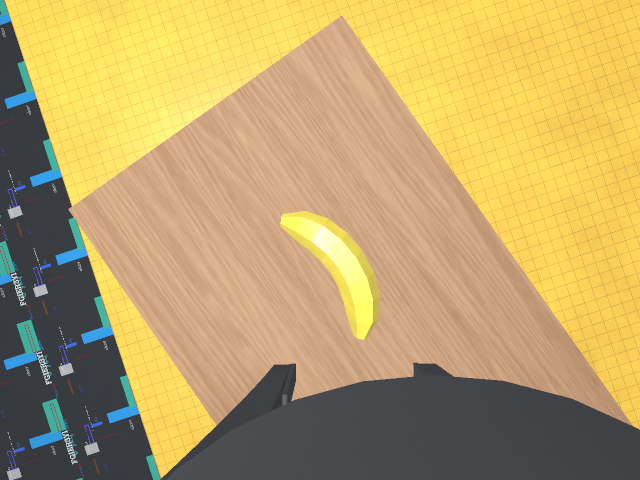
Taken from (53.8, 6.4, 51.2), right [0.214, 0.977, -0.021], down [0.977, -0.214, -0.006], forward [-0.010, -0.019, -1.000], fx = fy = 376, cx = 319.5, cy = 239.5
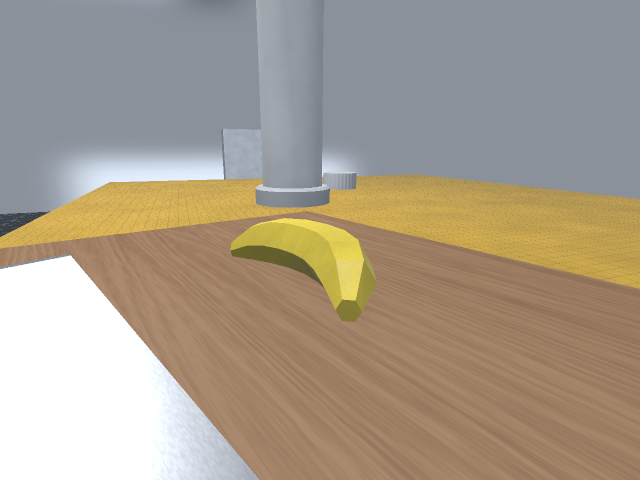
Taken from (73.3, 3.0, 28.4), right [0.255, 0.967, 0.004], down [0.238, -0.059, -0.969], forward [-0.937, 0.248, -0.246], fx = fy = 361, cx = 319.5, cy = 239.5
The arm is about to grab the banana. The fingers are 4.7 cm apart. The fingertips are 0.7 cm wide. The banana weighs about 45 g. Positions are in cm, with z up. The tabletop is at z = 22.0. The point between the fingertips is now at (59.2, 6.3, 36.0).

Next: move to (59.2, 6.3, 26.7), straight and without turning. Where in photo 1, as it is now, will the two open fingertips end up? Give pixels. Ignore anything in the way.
(308, 322) and (380, 322)

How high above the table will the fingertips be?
4.7 cm

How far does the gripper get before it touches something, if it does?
All the way

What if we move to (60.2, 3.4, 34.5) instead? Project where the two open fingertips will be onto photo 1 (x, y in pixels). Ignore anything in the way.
(239, 396) and (345, 395)

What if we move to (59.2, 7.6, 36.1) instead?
(326, 366) and (445, 365)

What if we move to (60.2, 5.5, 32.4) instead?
(291, 371) and (385, 370)

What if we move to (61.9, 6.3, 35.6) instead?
(311, 434) and (425, 433)
